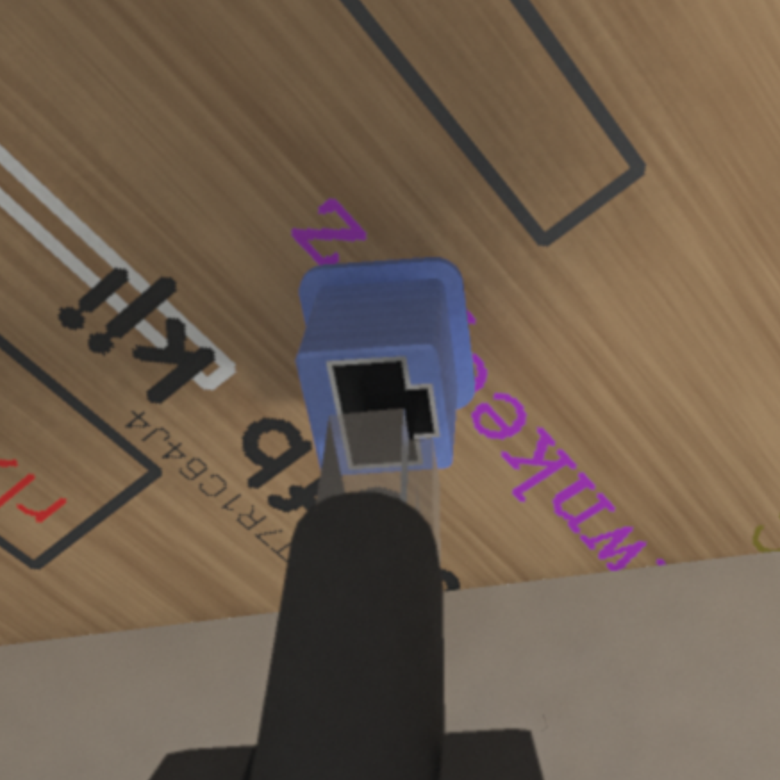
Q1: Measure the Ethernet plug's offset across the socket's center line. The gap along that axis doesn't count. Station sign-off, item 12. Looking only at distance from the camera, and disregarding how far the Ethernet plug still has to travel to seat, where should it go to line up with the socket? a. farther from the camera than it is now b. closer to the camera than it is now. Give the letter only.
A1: a

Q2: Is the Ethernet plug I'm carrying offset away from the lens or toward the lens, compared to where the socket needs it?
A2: It's offset toward the lens.

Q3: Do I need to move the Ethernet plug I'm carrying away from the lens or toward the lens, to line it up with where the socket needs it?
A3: I need to move it away from the lens.

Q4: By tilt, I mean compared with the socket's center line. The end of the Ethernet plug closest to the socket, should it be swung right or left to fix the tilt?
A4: It should be swung right.

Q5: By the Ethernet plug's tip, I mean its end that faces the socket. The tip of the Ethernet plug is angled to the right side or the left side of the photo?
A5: It is angled to the left side.

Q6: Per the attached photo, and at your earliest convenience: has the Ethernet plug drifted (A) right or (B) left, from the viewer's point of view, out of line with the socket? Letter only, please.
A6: A
